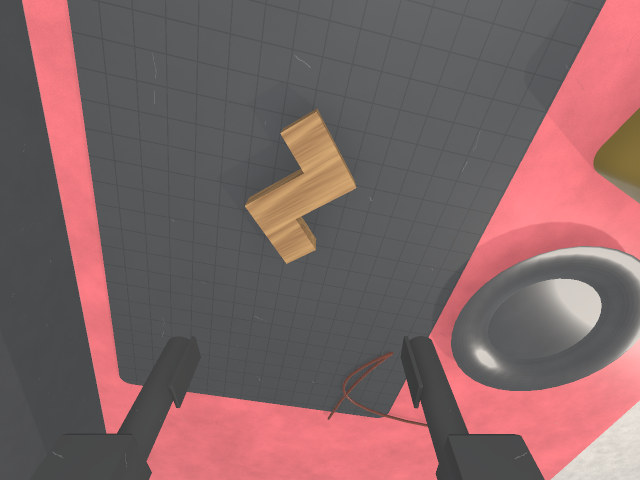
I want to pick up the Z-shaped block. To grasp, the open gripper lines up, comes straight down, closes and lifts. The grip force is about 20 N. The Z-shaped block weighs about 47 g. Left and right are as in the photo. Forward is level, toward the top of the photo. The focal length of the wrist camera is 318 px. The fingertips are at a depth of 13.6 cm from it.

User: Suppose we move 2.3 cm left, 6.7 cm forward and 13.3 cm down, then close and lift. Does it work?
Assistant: No.
